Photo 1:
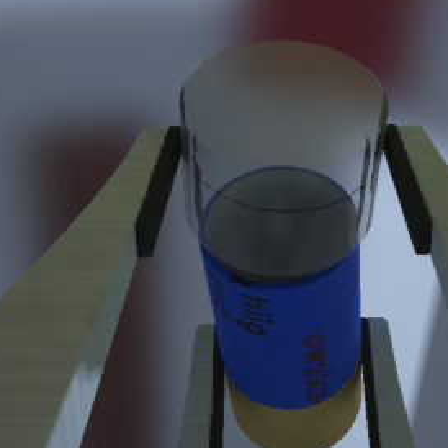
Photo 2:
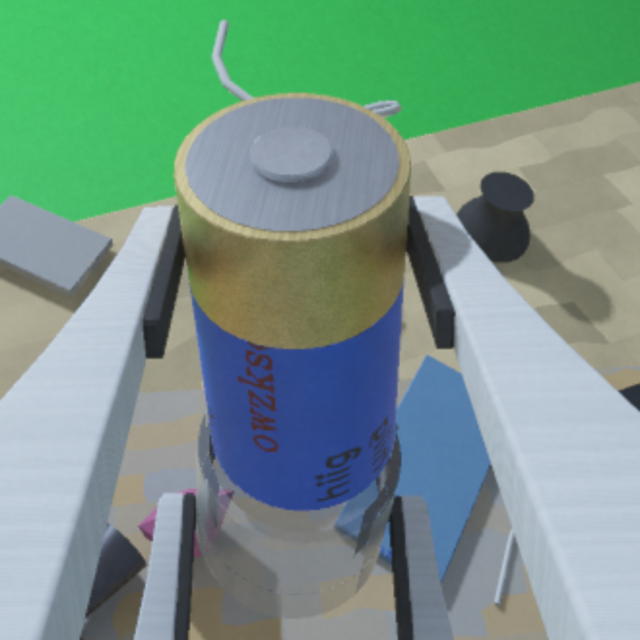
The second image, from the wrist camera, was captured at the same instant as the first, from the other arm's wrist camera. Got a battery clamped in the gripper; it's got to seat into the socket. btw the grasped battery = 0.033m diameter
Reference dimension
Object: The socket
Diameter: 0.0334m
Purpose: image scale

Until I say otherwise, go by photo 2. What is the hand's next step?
Tilt the battery's tail end 6.3° right, pivoting on its tip. Then guide it straight in.
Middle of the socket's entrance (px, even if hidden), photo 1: (278, 200)
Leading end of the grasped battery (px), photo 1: (278, 221)
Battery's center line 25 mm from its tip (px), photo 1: (286, 298)
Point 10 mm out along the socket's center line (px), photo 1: (277, 234)
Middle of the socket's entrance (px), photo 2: (299, 442)
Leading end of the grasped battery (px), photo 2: (302, 423)
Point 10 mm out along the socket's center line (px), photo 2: (304, 409)
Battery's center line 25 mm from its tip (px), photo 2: (298, 330)
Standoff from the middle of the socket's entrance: 6.0 mm
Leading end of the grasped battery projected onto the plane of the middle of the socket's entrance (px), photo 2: (299, 443)
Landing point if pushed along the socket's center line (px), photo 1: (279, 200)
